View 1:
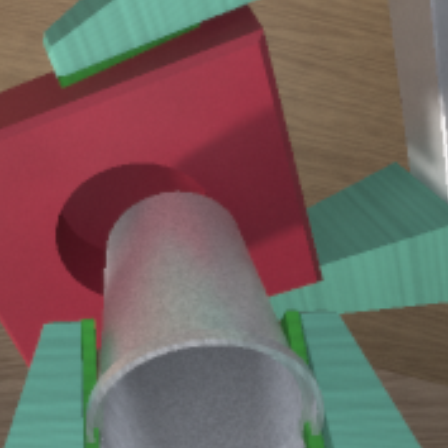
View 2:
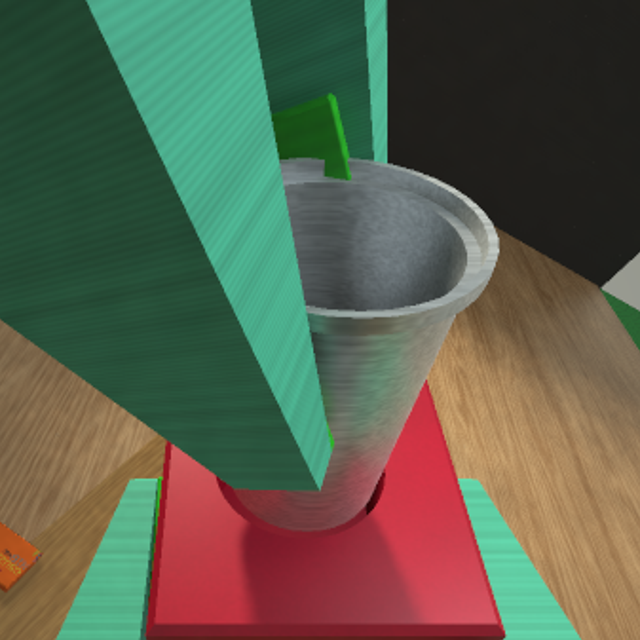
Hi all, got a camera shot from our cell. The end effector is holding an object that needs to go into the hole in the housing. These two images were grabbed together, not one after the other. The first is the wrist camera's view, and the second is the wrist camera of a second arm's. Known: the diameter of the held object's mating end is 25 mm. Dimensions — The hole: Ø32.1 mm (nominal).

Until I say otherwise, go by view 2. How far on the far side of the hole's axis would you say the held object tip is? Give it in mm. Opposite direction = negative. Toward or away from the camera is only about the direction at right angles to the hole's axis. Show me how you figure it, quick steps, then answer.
View 2: tip at (301, 468), hole at (299, 463)
View 1: tip at (173, 250), hole at (137, 236)
Let g be the gap along the axis, d the offset away from view 2's camera, and s the offset to the right in view 2
s ≈ 0.5 mm
In view 2 it looks -0.7 mm out along the axis: 0.61 g + 0.79 d = -0.7
In view 1 it looks 6.4 mm across the axis (right is positive): -1.0 d - 0.04 s = 6.4
Solving: g = 7.2 mm, d = -6.4 mm
Answer: -6.4
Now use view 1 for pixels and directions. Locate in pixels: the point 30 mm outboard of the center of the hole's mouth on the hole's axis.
(149, 337)
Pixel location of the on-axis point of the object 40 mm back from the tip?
(200, 408)
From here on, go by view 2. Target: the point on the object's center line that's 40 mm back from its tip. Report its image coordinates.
(335, 254)
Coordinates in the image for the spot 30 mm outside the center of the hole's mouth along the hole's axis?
(318, 339)
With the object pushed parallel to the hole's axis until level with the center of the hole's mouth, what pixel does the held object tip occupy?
(297, 491)
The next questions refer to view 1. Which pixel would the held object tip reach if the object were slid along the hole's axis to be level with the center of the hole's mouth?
(169, 229)
